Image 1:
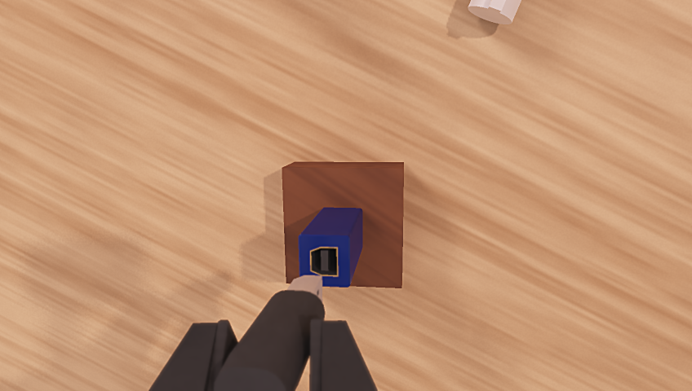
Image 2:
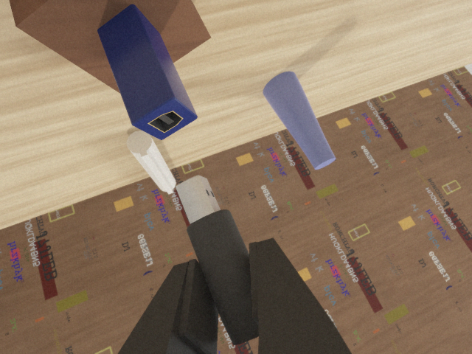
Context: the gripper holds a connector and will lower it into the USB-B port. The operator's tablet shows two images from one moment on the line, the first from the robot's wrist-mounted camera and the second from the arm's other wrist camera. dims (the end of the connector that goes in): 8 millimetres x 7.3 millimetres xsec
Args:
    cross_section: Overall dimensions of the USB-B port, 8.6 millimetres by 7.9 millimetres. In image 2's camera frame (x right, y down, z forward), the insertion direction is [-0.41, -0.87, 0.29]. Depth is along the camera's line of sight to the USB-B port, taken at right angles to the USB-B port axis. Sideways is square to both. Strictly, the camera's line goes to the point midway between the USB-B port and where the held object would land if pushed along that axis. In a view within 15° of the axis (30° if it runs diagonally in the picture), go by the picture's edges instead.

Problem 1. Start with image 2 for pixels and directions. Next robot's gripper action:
It's lined up and straight, so slide it straight in.
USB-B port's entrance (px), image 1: (324, 261)
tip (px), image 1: (308, 289)
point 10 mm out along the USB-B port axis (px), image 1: (317, 273)
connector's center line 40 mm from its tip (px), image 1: (256, 382)
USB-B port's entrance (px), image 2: (167, 121)
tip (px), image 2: (192, 182)
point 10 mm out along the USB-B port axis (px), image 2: (178, 148)
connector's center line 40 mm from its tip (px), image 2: (249, 320)
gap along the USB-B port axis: 21.9 mm
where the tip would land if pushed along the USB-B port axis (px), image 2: (167, 121)
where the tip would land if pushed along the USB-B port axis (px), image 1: (324, 261)
